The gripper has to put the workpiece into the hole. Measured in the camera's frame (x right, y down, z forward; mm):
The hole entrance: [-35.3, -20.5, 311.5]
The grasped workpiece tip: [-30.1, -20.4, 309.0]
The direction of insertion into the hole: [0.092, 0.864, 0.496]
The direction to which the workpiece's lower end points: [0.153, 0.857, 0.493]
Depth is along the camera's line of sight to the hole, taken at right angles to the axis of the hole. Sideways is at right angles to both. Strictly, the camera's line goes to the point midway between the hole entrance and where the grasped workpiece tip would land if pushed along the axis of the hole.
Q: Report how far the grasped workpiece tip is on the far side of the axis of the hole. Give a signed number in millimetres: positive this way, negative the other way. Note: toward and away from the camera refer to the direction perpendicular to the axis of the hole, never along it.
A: -3.0

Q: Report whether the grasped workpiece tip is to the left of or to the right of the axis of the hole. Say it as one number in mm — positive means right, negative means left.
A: 4.9

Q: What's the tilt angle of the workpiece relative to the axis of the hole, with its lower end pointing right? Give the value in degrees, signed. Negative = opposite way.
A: 3.5
